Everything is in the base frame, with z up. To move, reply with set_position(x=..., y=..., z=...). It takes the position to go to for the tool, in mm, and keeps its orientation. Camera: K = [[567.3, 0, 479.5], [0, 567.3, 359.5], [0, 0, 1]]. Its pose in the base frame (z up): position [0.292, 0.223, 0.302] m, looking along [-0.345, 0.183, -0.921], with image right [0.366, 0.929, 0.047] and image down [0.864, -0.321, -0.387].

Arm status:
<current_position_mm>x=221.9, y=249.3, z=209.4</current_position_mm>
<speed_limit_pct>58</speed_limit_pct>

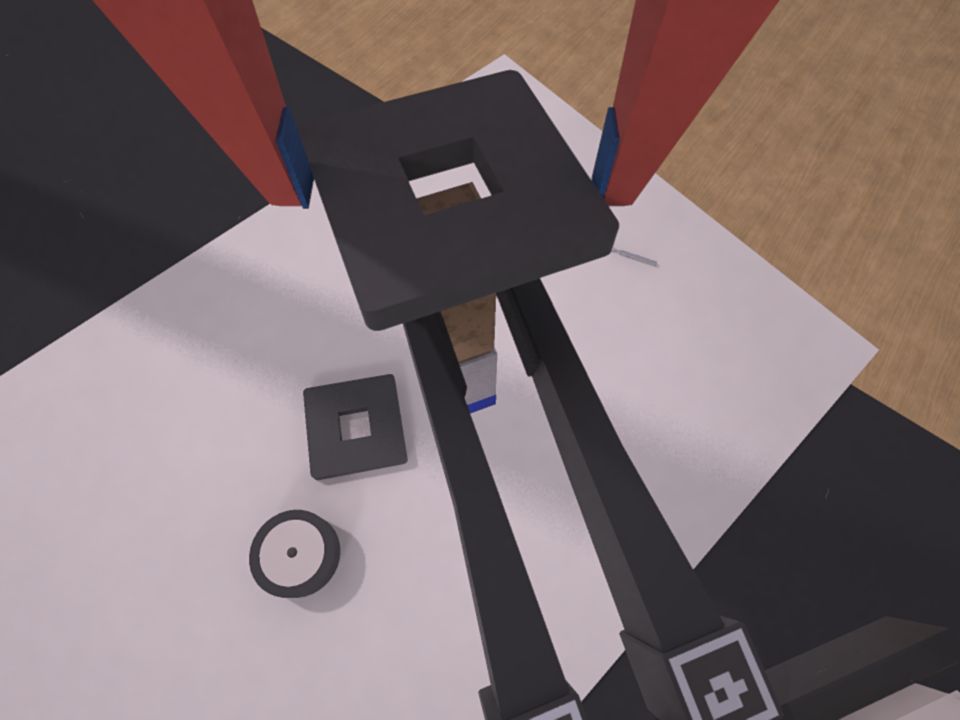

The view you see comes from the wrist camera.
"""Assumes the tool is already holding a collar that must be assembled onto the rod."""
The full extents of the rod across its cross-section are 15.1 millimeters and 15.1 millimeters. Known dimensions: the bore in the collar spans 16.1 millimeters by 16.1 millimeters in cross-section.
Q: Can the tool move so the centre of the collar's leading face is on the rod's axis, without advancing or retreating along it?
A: set_position(x=222.0, y=249.2, z=209.4)
